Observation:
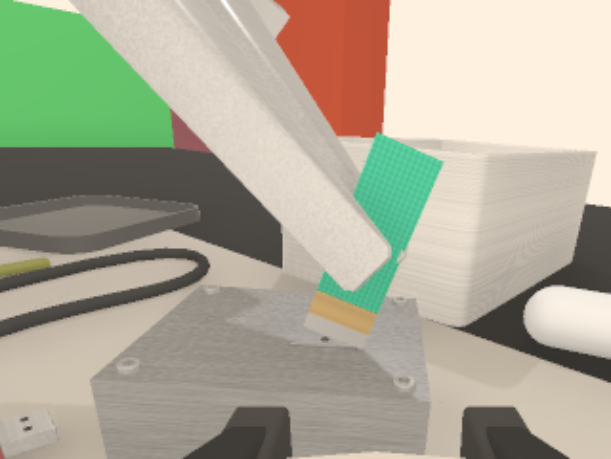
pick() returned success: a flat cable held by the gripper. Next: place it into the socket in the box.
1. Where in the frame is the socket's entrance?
[323, 346]
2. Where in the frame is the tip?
[333, 337]
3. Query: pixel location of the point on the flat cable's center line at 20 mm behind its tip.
[362, 264]
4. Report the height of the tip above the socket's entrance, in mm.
2.7
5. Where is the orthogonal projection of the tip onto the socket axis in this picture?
[323, 336]
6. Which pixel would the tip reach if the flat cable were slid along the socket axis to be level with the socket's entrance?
[332, 347]
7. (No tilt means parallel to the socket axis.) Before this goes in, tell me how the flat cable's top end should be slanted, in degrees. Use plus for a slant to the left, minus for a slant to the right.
+19.5°
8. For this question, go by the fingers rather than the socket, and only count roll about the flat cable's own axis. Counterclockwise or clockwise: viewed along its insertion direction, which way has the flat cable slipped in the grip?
It has slipped counterclockwise in the grip.
